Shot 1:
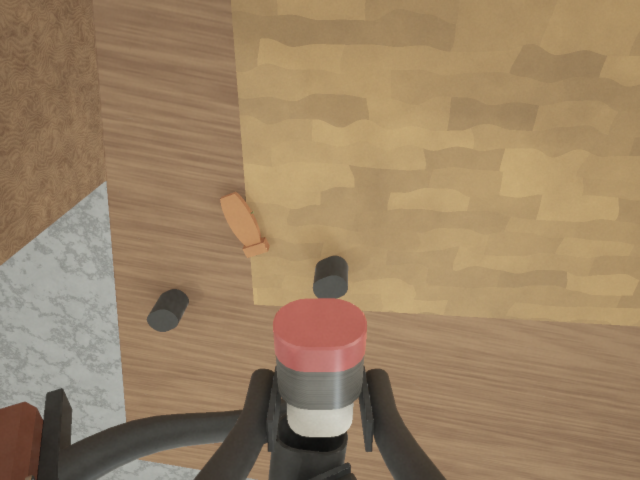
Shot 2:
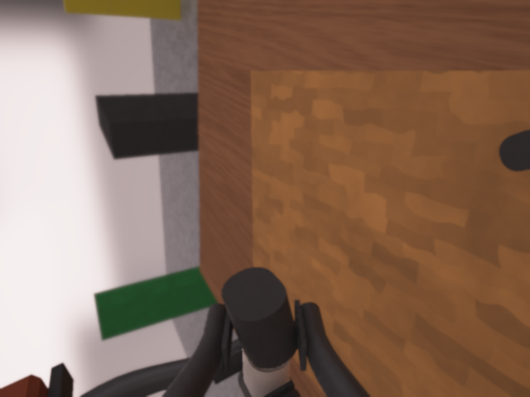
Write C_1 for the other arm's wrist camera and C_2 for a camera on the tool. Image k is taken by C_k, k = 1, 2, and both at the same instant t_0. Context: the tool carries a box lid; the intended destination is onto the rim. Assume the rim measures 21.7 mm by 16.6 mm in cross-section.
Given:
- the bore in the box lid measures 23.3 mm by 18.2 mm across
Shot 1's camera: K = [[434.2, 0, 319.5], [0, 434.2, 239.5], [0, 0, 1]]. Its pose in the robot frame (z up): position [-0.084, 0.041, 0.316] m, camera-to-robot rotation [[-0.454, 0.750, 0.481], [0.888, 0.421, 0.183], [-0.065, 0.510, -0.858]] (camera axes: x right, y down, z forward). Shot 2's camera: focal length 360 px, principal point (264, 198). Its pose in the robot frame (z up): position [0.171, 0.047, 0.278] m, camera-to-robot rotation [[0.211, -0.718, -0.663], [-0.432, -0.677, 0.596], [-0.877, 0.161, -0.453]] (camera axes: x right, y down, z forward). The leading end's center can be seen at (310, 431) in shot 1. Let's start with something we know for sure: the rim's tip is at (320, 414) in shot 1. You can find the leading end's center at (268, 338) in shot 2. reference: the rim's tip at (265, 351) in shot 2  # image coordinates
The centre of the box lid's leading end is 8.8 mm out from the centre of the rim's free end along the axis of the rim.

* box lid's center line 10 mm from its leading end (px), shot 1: (307, 456)
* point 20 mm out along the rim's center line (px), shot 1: (320, 450)
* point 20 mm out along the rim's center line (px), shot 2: (265, 310)
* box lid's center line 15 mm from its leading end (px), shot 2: (260, 313)
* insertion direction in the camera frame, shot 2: [0.01, 0.95, 0.32]
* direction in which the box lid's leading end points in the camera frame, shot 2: [0.21, 0.83, 0.51]
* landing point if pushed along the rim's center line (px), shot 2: (268, 357)
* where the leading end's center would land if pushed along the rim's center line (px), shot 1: (310, 414)
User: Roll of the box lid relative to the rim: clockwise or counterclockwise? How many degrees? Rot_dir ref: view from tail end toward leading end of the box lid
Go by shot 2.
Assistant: 3 deg counterclockwise
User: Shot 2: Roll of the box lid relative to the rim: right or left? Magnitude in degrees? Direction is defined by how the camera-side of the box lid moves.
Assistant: 3 deg right
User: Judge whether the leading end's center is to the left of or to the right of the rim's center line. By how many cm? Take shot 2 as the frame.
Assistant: 0.11 cm right
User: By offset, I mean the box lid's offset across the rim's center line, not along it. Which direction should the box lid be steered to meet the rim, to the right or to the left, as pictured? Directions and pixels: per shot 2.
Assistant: It should be steered to the left.
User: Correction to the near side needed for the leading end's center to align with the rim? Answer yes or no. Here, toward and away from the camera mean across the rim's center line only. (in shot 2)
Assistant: no
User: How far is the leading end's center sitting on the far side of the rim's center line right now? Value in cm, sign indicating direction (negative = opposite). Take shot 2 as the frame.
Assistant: -0.29
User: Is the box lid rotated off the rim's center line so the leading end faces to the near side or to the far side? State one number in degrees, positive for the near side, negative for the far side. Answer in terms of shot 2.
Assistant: -13
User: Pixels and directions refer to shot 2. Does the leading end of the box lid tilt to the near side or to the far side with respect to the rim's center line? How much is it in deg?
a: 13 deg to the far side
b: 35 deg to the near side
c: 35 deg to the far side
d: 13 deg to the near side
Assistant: a
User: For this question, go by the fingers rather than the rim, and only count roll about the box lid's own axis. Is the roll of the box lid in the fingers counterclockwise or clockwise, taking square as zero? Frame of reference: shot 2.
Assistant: counterclockwise
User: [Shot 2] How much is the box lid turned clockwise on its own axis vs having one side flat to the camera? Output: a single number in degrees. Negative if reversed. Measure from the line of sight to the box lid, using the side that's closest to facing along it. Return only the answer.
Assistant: -15
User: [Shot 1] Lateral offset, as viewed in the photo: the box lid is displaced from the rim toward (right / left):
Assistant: Left
